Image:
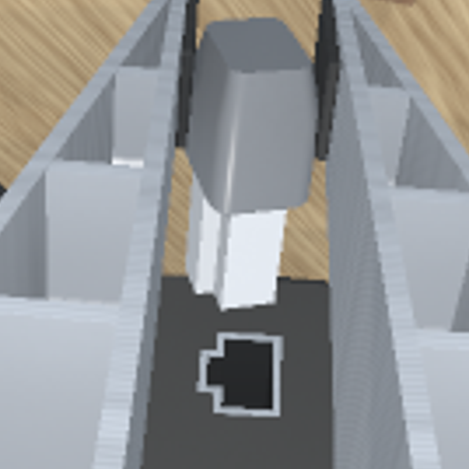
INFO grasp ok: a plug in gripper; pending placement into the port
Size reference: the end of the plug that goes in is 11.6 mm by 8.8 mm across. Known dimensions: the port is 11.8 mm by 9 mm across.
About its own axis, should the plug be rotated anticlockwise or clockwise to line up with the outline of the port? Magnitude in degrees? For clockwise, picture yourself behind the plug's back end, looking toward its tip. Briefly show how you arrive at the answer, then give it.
Across its tip, its midline runs from (199, 281) to (267, 272)
Matched to the port, that would run from (197, 274) to (269, 279)
So it's rolled about 18° anticlockwise
Answer: clockwise, 18°
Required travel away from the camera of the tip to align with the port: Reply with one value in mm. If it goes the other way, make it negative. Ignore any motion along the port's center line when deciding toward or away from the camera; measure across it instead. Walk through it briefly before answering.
Tip at (233, 277), port at (248, 373)
Gap along the axis ≈ 20.4 mm
Pushed straight in, it lands at (223, 377)
Its miss has a component of 6.2 px nearer to the camera
Scale that way ≈ 5.86 px/mm
Offset = 6.2 / 5.86 = 1.1 mm
Answer: 1.1
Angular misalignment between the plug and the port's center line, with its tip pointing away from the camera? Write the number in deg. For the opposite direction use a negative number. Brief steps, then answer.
If it were straight, the plug would be seen about 42° from end-on
It's seen about 51° from end-on
Its back end leans 51 - 42 = 9° further from the camera, so its tip points nearer to the camera
Answer: -9
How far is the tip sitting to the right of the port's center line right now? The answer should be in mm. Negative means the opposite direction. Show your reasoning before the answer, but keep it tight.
Tip at (233, 277), port at (248, 373)
Gap along the axis ≈ 20.4 mm
Pushed straight in, it lands at (223, 377)
Its miss has a component of 23.6 px to the left
Scale that way ≈ 7.38 px/mm
Offset = 23.6 / 7.38 = 3.2 mm
Answer: -3.2
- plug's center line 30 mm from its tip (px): (256, 62)
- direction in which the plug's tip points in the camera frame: [-0.03, 0.82, 0.57]
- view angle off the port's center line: 37°
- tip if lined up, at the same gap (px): (260, 273)
